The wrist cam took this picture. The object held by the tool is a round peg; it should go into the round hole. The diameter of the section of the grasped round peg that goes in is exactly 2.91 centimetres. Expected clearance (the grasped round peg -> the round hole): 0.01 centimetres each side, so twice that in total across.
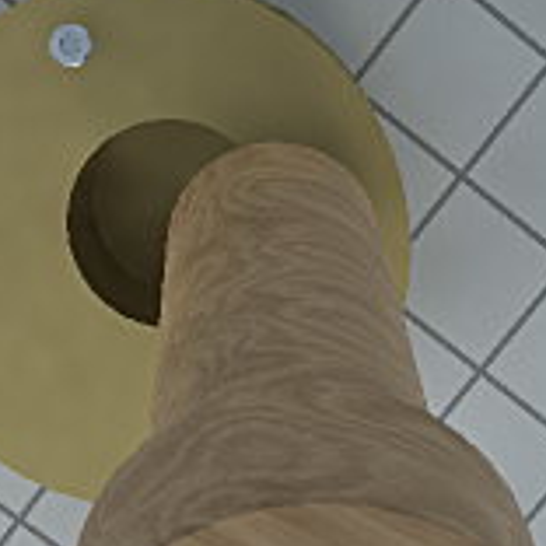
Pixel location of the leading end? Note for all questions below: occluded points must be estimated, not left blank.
(273, 244)
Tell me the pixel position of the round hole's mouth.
(170, 225)
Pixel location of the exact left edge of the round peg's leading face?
(182, 245)
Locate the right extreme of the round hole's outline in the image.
(274, 225)
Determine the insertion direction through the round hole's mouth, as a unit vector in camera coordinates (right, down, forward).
[0.00, -0.30, 0.95]
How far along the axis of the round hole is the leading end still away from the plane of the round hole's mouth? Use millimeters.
Unclear from nearly end-on: roughly 0 to 20 mm. A side view would help.
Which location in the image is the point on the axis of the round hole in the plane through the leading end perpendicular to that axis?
(166, 233)
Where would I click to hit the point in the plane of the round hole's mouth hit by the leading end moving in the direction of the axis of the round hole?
(274, 236)
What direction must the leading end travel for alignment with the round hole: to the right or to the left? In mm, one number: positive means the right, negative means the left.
-15
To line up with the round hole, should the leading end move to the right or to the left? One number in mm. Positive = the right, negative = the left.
-15
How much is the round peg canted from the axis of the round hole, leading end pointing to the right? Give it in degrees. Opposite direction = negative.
-2
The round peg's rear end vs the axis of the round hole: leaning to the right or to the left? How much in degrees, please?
2 degrees right
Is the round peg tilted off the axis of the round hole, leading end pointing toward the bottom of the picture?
no
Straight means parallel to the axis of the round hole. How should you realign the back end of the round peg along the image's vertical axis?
Tilt it up
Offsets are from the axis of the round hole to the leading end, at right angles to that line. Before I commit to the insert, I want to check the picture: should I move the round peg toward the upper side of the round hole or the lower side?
Move it toward the upper side in the picture.
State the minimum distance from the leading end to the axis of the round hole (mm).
15
